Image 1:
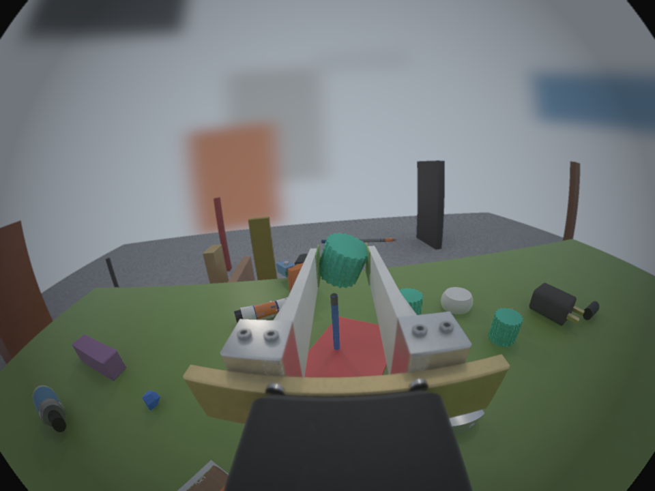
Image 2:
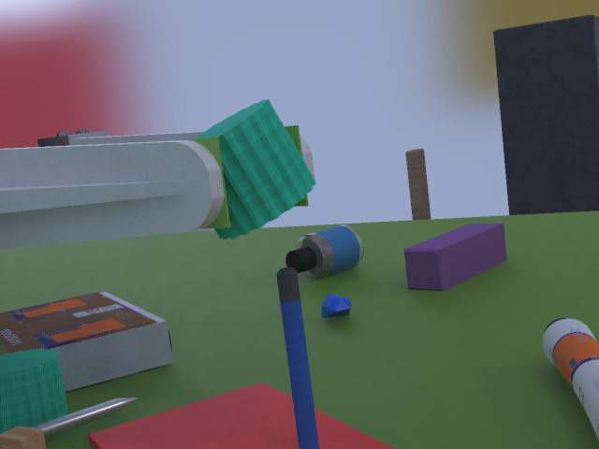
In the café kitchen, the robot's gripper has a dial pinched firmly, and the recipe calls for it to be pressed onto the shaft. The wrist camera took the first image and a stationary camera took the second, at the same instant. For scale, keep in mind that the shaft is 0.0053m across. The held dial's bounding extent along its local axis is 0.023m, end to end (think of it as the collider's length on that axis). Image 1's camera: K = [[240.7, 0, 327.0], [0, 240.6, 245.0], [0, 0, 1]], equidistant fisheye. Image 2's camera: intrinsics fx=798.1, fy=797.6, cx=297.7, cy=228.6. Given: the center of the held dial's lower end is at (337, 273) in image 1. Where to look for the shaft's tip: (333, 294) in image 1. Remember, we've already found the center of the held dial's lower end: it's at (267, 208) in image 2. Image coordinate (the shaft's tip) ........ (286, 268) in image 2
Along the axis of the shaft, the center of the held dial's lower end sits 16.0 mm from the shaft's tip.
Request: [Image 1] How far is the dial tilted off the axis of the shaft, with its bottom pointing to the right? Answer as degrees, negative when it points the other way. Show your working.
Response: Bottom at (337, 273)
20 mm back along its center line: (347, 249)
If it were straight, that would be at (336, 244)
The difference has a component of 10.6 px to the right
At about 1.6 px/mm, that's 10.6 / 1.6 = 6.6 mm
Its upper end leans asin(6.6 / 20) = 19° that way, so its bottom points to the left
Final answer: -19

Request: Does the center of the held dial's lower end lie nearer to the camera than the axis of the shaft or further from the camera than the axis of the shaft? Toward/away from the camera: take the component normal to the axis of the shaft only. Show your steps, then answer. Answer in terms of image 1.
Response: Image 1: bottom at (337, 273), shaft at (333, 294)
Image 2: bottom at (267, 208), shaft at (286, 268)
Let g be the gap along the axis, d the offset away from image 1's camera, and s the offset to the right in image 1
s ≈ 3.1 mm
In image 1 it looks 13.4 mm out along the axis: 0.87 g + 0.49 d - 0.01 s = 13.4
In image 2 it looks -2.7 mm across the axis (right is positive): 0.81 d - 0.59 s = -2.7
Solving: g = 16.0 mm, d = -1.1 mm
Final answer: Nearer

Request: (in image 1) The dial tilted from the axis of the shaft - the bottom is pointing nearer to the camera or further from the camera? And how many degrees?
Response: Further, 15°
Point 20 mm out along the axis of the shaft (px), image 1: (332, 267)
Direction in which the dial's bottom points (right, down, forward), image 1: [-0.27, 0.81, 0.52]
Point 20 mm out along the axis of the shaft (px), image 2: (276, 190)
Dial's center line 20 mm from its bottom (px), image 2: (225, 139)
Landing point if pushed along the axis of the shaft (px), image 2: (275, 271)
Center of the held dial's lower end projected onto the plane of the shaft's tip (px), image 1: (338, 294)
